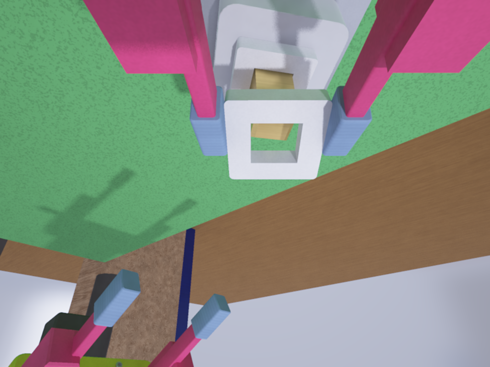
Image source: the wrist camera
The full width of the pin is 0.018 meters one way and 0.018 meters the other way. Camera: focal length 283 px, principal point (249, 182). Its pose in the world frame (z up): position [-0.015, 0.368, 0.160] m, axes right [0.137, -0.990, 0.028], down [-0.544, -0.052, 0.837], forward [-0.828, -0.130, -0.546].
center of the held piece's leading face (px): (274, 131)
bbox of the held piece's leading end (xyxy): [225, 88, 328, 166]
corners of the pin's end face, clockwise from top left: (261, 114), (293, 118), (284, 140), (254, 137)
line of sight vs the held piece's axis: 35 deg
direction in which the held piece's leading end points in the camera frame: [0.01, -0.70, 0.71]
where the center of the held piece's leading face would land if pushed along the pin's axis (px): (272, 117)
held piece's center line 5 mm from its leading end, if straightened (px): (275, 141)

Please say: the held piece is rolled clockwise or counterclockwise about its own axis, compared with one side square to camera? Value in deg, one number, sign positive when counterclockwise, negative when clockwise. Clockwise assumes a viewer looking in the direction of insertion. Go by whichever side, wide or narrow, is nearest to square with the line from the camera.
-7

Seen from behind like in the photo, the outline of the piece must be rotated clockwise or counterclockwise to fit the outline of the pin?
clockwise

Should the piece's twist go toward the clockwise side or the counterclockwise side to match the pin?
clockwise

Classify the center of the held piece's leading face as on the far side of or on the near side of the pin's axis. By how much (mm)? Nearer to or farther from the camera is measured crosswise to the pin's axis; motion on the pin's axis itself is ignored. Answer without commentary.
6.7 mm to the near side

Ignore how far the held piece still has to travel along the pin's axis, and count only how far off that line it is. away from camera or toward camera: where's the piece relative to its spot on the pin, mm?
toward camera, 6.7 mm

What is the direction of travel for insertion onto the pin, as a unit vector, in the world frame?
[0.00, 0.00, -1.00]

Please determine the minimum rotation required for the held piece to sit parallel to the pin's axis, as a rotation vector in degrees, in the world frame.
[4, -12, 0]

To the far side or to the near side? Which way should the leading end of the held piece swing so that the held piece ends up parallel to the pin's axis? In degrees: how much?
12 deg to the near side

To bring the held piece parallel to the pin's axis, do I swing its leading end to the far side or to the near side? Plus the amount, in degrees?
12 deg to the near side

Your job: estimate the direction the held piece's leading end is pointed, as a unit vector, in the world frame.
[-0.21, -0.07, -0.98]
